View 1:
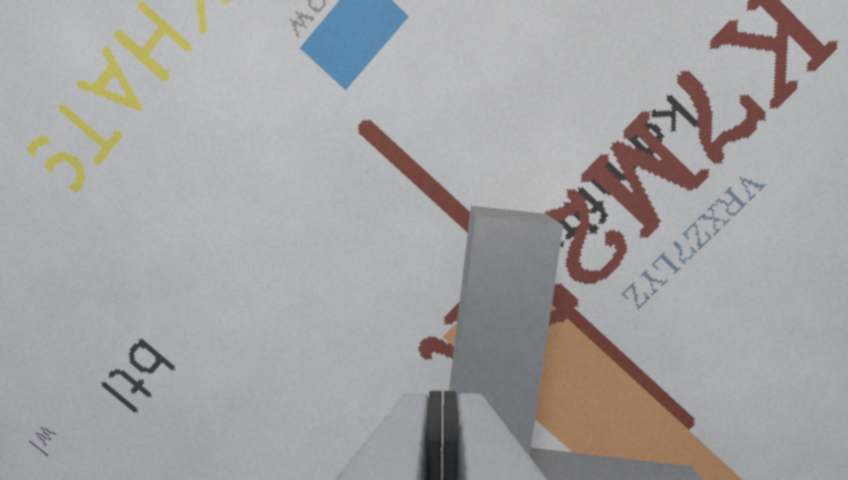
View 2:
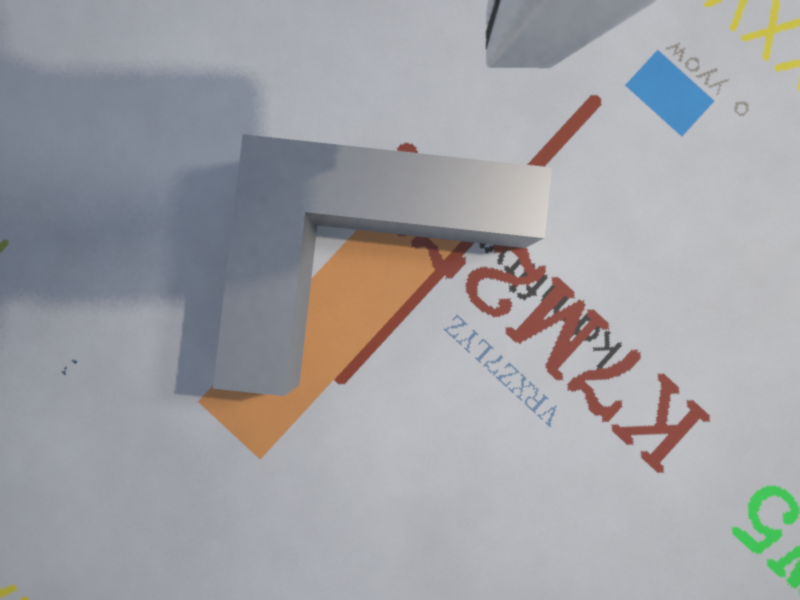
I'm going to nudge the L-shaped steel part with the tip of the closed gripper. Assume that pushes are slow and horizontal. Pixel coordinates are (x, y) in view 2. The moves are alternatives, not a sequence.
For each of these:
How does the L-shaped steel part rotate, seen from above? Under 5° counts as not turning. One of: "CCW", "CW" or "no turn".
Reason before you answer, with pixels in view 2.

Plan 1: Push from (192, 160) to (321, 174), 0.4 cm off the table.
Center of mass: (347, 234)
Looking along the push, its line passes 2.4 cm left of the center of mass.
Pushing on the left turns it clockwise.
Answer: CW

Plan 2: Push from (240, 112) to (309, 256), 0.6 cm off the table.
Center of mass: (347, 234)
Looking along the push, its line passes 1.7 cm right of the center of mass.
Pushing on the right turns it counterclockwise.
Answer: CCW

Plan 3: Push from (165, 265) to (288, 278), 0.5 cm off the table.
Center of mass: (347, 234)
Looking along the push, its line passes 1.9 cm right of the center of mass.
Pushing on the right turns it counterclockwise.
Answer: CCW

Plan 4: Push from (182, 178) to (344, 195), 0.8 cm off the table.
Center of mass: (347, 234)
Looking along the push, its line passes 1.6 cm left of the center of mass.
Pushing on the left turns it clockwise.
Answer: CW

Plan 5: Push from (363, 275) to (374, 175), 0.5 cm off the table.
Center of mass: (347, 234)
Looking along the push, its line passes 0.7 cm right of the center of mass.
Pushing on the right turns it counterclockwise.
Answer: CCW
